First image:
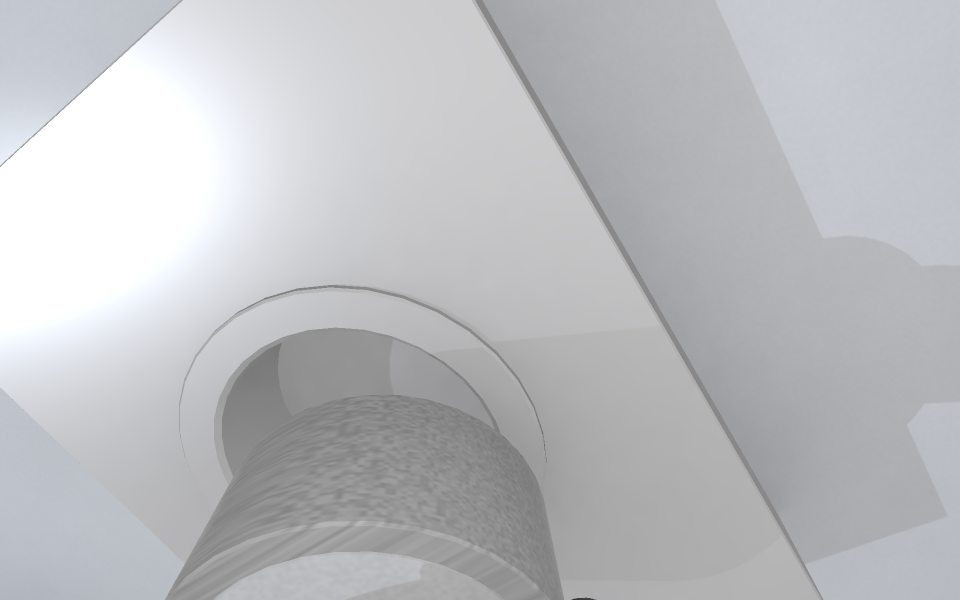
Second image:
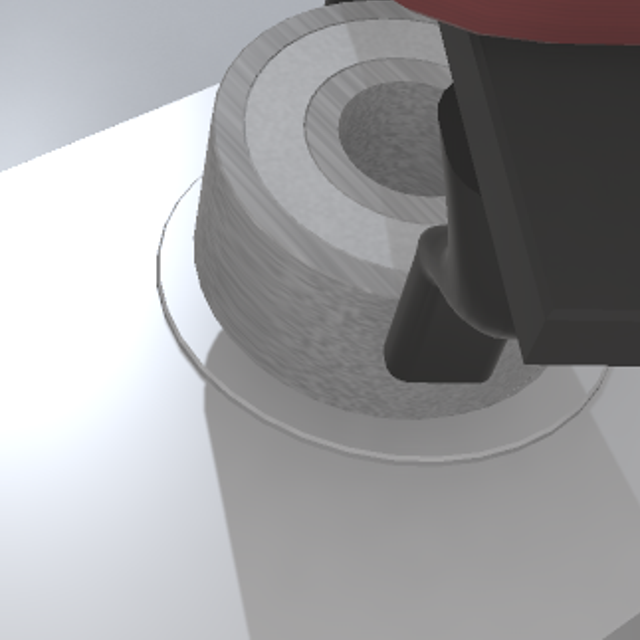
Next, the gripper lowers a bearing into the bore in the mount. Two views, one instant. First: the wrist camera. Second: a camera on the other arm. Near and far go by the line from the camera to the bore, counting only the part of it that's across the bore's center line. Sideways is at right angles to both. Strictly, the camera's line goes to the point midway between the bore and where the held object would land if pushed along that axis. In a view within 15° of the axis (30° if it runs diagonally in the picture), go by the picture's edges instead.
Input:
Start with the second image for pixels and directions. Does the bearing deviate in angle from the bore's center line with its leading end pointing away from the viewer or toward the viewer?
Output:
away

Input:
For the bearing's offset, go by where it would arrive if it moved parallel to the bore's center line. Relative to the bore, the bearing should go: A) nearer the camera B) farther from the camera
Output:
B

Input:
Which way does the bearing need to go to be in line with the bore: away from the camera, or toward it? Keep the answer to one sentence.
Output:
It needs to go away from the camera.

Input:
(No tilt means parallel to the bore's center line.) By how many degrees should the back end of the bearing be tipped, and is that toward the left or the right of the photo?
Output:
3°, toward the left.

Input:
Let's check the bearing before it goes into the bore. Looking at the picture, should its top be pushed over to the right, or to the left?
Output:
Left
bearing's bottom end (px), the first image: (388, 531)
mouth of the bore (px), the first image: (358, 462)
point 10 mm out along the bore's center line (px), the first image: (337, 508)
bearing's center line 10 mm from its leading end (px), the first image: (379, 591)
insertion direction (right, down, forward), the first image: [0.09, -0.39, 0.92]
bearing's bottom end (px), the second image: (378, 257)
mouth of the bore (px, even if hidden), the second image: (382, 273)
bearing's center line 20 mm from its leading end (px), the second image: (412, 149)
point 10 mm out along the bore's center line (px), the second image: (395, 218)
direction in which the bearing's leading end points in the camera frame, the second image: [-0.03, 0.67, 0.75]
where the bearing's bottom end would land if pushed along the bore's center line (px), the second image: (365, 314)
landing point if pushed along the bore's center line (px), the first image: (404, 481)

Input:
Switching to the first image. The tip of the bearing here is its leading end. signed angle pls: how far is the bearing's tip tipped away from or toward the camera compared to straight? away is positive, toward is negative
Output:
+4°

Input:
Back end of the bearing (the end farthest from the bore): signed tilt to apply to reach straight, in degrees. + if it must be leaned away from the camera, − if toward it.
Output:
4°

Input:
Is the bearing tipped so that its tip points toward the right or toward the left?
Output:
Its tip points toward the left.

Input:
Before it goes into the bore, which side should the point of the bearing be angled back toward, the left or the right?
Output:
It should be angled back toward the right.
